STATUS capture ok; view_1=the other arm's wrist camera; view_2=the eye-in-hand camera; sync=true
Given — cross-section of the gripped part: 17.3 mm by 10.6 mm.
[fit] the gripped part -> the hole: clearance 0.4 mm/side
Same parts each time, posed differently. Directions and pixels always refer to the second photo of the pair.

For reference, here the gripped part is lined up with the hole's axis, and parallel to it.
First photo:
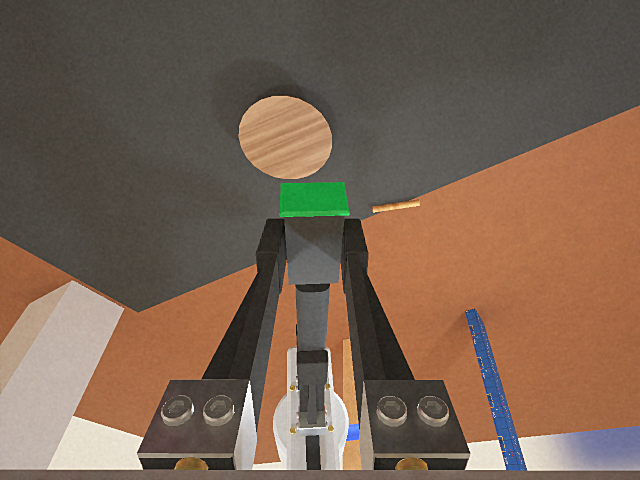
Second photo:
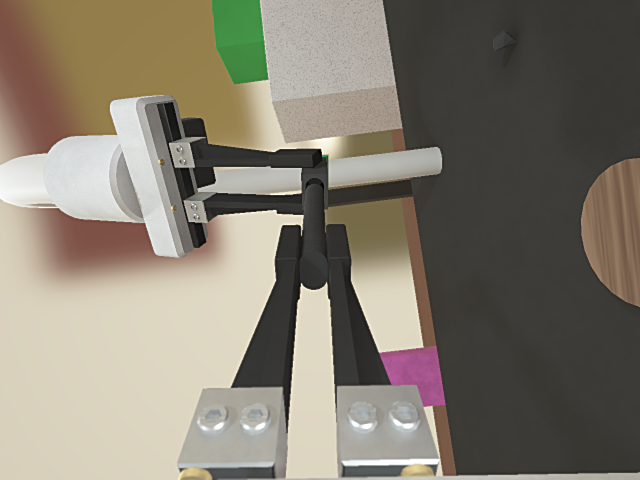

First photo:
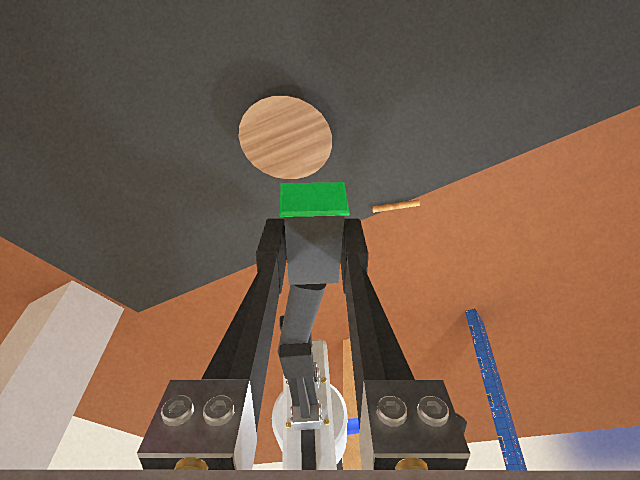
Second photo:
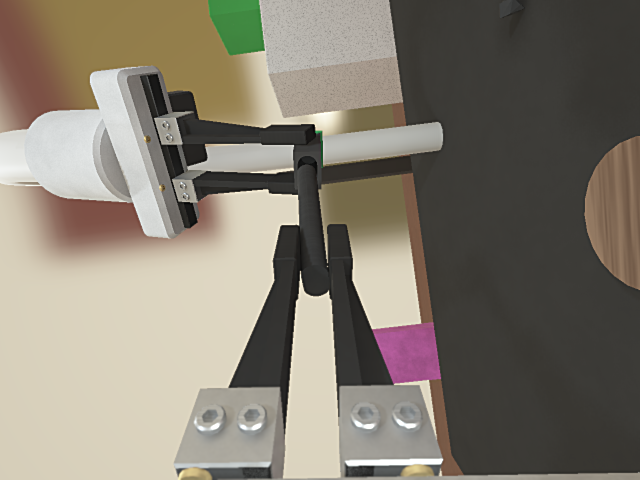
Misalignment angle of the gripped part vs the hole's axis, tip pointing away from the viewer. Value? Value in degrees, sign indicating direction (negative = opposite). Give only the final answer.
-8
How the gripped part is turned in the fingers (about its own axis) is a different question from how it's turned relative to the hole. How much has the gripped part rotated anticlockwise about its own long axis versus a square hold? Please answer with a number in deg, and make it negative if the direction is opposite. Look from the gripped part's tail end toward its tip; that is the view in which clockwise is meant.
6
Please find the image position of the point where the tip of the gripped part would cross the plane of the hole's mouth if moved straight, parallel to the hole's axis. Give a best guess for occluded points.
(307, 173)

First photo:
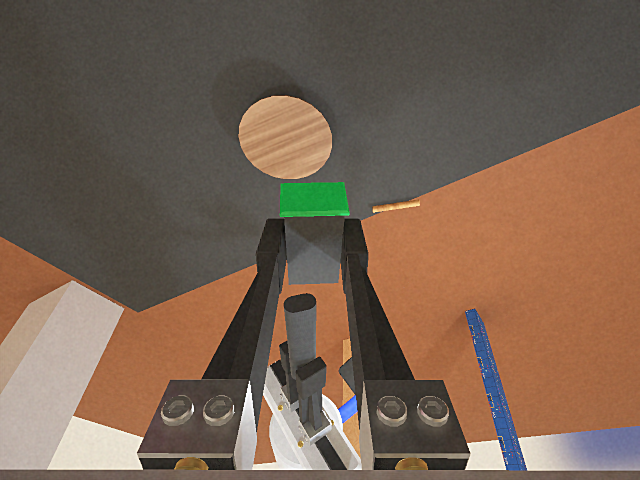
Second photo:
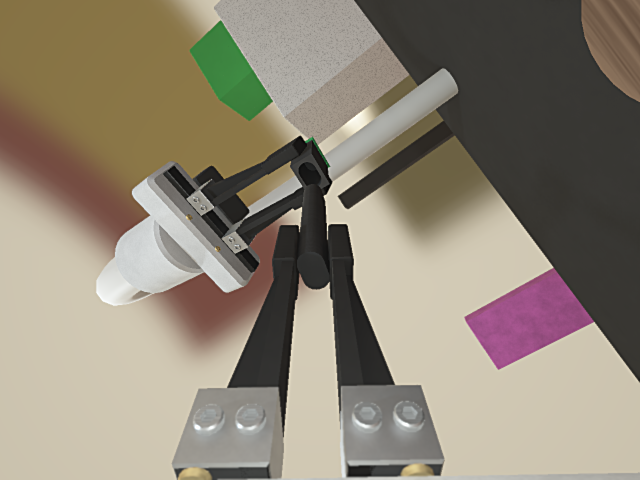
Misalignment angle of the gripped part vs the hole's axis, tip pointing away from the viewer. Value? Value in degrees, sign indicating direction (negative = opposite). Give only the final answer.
1
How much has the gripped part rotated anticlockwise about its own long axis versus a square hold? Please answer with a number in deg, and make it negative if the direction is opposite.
18
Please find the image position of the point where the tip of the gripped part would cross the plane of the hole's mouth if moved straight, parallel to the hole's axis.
(314, 184)
